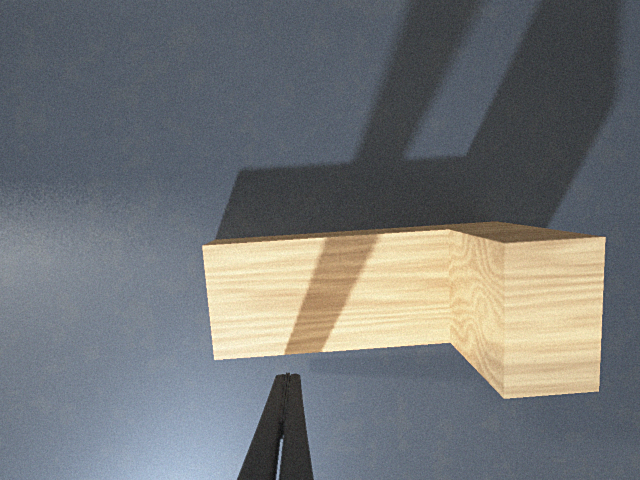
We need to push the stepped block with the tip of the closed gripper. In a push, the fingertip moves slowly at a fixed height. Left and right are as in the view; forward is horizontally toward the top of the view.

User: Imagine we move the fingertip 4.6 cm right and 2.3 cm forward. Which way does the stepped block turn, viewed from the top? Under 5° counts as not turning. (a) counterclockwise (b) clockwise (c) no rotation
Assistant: c

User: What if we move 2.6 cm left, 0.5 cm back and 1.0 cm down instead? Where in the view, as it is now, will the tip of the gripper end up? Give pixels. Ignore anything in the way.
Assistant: (225, 378)

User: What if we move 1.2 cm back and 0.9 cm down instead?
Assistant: (289, 396)
